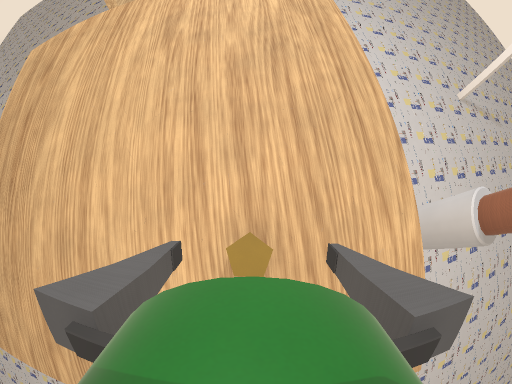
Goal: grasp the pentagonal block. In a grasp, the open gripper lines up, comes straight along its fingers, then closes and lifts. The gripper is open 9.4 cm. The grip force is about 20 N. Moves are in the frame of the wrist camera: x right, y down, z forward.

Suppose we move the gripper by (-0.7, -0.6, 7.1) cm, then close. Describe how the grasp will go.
It slips out as the fingers close.

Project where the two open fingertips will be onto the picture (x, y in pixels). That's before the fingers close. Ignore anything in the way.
(198, 225) and (297, 227)

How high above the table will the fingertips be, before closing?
1.9 cm
